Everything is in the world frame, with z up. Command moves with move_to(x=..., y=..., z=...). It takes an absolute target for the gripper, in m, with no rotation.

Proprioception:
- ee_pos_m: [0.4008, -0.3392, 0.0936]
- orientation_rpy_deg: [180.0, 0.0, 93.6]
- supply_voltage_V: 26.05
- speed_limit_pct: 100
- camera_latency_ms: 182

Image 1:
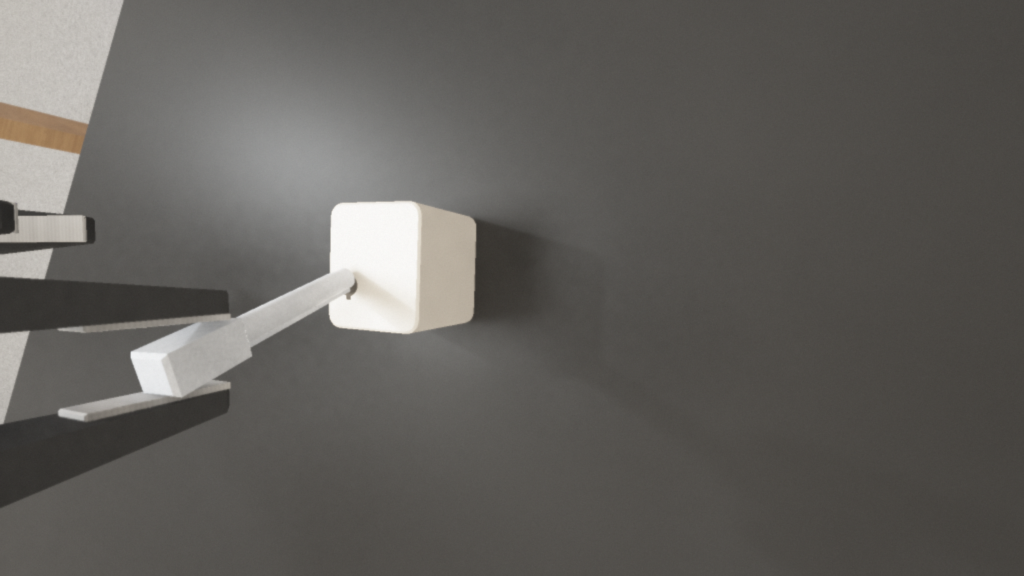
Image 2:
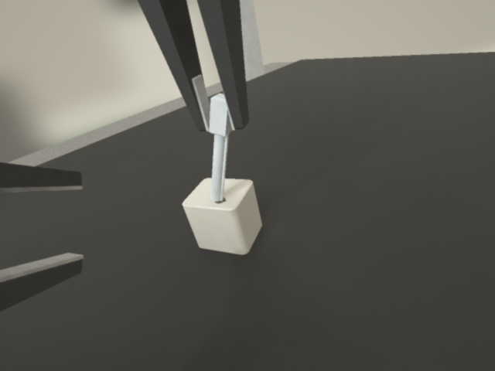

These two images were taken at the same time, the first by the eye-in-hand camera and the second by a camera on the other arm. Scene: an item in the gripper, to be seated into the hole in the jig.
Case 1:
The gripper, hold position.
move_to(x=0.4008, y=-0.3392, z=0.0936)
